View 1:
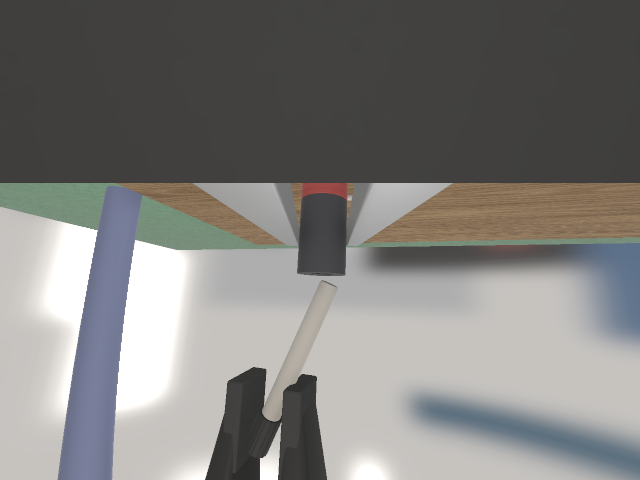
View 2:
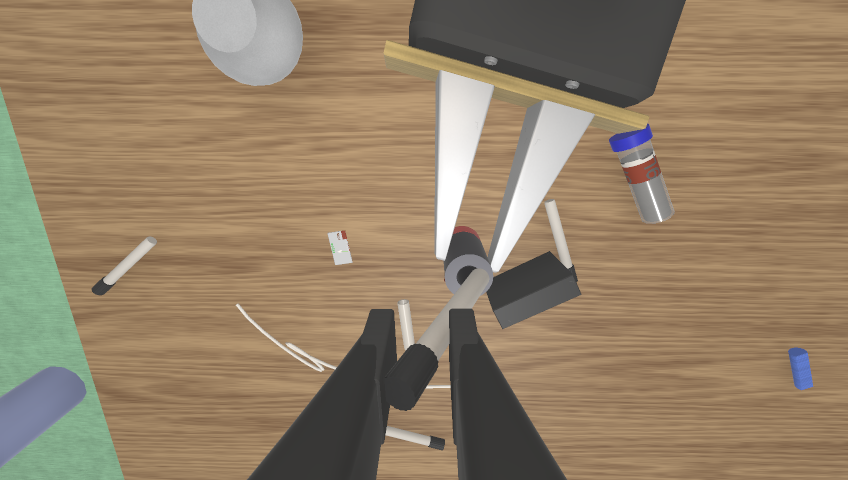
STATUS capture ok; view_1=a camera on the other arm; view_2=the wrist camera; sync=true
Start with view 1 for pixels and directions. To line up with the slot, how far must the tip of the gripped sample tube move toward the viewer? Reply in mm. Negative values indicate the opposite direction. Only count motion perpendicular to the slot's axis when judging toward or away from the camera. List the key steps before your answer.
View 1: tip at [329, 283], slot at [321, 274]
View 2: tip at [480, 276], slot at [468, 277]
Let g be the gap along the axis, d the offset away from view 1's camera, and s the offset to the right in view 1
s ≈ 3.9 mm
In view 1 it looks 3.9 mm out along the axis: 1.0 g + 0.08 d = 3.9
In view 2 it looks 0.9 mm out along the axis: 0.42 g + 0.8 d + 0.43 s = 0.9
Solving: g = 4.2 mm, d = -3.2 mm
Answer: -3.2
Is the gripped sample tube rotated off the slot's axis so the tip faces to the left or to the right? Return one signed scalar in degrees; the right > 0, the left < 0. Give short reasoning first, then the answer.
Tip at [329, 283]
50 mm back along its center line: [281, 392]
If it were straight, that would be at [325, 412]
The difference has a component of 46.2 px to the left
At about 2.45 px/mm, that's 46.2 / 2.45 = 18.9 mm
Its tail end leans asin(18.9 / 50) = 22° that way, so its tip points to the right
Answer: +22
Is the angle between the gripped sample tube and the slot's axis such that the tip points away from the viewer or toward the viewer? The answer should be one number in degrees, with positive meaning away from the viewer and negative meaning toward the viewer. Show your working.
If it were straight, the gripped sample tube would be seen about 88° from end-on
It's seen about 95° from end-on
Its tail end leans 95 - 88 = 7° away from the viewer, so its tip points toward the viewer
Answer: -7
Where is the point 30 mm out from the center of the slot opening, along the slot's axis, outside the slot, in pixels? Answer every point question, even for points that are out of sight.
[318, 345]
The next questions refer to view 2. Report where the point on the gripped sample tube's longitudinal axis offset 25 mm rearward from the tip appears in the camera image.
[461, 303]
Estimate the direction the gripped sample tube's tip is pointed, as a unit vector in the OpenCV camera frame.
[0.42, -0.32, 0.85]
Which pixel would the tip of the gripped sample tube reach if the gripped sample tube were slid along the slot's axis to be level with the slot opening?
[479, 272]
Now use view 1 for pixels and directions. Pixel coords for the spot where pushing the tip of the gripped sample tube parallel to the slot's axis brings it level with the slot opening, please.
[330, 274]
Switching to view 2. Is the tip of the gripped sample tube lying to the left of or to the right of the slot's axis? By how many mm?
4.9 mm right
